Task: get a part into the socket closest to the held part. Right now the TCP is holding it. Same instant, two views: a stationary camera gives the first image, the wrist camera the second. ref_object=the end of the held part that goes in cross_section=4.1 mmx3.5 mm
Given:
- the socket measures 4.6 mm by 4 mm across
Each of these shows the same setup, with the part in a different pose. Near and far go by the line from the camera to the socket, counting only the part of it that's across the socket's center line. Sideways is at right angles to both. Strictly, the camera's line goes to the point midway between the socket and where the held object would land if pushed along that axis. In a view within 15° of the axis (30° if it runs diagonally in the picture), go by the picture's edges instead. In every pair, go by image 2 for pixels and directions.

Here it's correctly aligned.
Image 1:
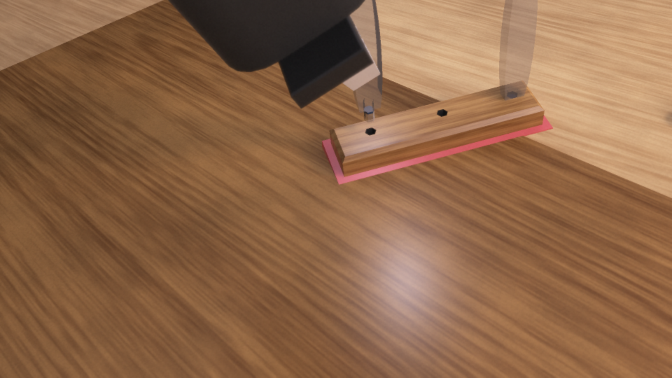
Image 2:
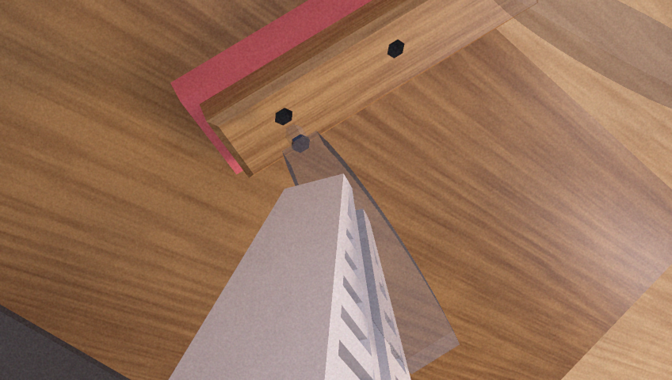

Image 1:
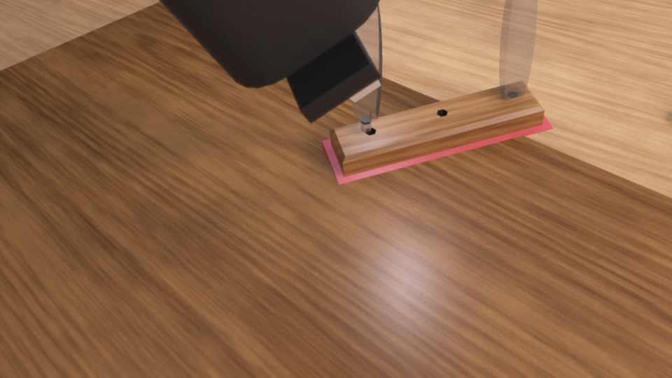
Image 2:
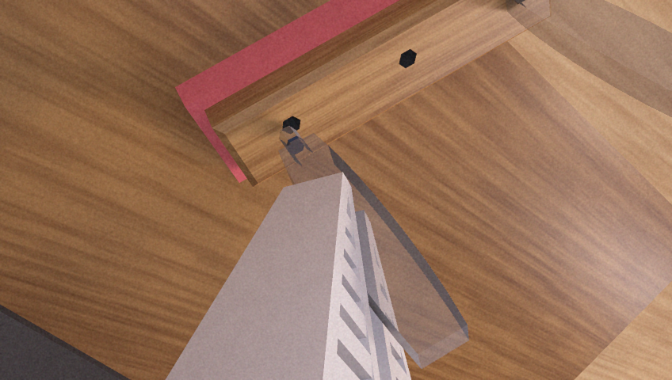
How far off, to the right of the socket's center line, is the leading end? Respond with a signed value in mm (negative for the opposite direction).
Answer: -1.8

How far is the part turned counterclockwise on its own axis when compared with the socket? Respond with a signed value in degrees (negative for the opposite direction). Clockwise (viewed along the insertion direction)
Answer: -6.7

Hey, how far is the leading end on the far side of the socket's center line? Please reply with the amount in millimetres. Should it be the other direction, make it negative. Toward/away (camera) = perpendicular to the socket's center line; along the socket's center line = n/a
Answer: 0.0
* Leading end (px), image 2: [287, 133]
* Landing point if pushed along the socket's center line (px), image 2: [284, 129]
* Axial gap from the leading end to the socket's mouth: 1.8 mm

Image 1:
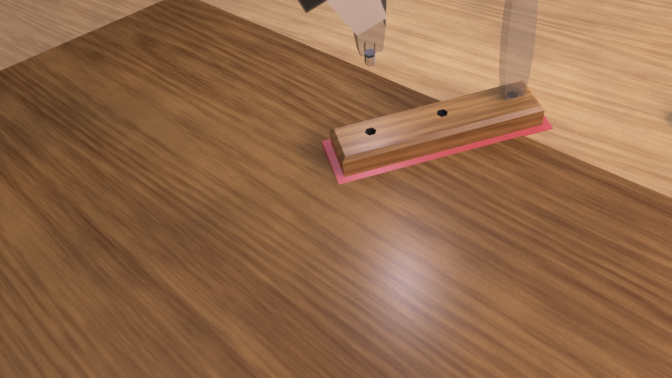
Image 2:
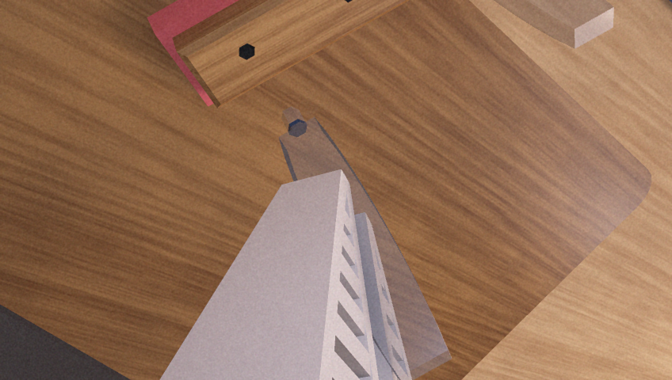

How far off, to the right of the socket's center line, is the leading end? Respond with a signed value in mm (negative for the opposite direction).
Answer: 2.2

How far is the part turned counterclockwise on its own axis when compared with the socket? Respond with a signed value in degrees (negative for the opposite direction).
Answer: 0.0

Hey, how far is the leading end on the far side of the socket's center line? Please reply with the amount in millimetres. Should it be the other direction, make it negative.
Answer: -1.4

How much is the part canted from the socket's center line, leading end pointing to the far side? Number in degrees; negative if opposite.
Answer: -6.3
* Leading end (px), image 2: [289, 113]
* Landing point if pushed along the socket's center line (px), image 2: [252, 43]
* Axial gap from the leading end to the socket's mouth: 31.8 mm
